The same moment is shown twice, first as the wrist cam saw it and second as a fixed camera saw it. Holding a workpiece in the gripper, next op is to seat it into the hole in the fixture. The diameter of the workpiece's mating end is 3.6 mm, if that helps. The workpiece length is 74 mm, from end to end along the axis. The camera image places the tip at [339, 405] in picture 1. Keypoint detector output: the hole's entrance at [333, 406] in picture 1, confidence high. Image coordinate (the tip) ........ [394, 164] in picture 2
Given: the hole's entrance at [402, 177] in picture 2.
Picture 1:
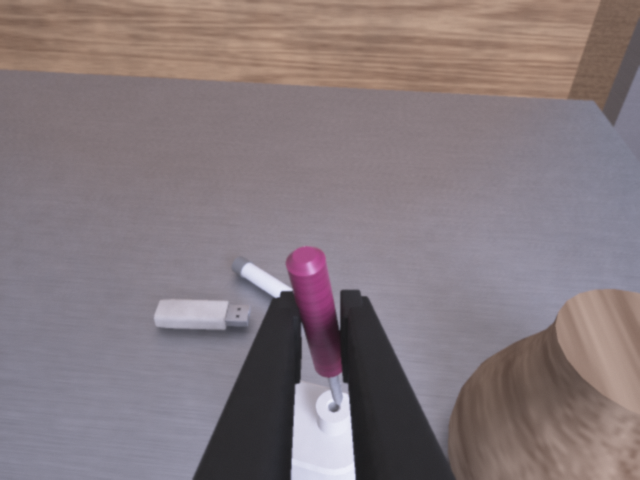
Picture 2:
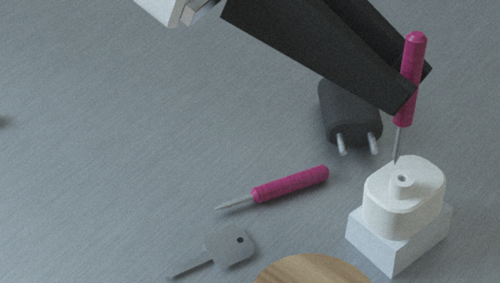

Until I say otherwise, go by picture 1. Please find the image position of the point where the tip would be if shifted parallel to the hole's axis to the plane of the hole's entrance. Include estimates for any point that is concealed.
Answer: [339, 417]

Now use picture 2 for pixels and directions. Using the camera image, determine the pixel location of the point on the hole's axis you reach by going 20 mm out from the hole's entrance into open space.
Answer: [406, 149]

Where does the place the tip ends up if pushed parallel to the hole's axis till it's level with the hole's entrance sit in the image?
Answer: [393, 176]

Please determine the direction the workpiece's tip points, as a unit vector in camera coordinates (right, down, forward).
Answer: [-0.02, 0.80, 0.60]

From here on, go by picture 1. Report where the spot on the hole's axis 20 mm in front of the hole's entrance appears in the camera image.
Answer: [334, 375]

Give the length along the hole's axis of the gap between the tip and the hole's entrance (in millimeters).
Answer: 9 mm

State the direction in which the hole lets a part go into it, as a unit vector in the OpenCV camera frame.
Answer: [0.01, 0.72, 0.69]

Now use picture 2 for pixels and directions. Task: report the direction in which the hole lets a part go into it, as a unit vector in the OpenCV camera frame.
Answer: [0.04, 0.73, 0.68]

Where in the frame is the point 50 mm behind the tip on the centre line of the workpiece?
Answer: [409, 79]

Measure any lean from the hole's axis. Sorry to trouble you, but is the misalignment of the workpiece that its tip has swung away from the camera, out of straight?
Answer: No

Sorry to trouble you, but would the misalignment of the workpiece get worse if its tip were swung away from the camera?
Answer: No

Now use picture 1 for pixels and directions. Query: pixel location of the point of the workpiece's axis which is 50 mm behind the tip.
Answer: [318, 315]

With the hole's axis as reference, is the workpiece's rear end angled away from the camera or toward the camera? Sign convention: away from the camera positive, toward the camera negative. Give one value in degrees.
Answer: -1

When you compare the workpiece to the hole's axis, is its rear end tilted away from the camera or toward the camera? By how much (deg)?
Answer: toward, 1°
